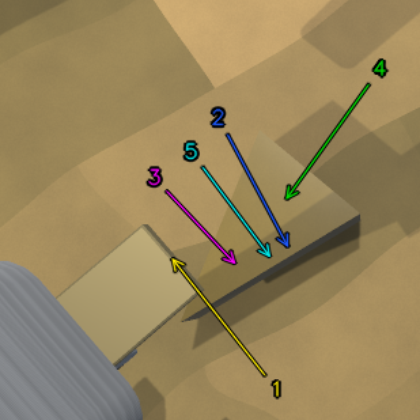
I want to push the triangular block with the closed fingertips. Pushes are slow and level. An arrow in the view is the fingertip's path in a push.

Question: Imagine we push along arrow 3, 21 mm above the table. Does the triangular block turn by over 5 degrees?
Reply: Yes.
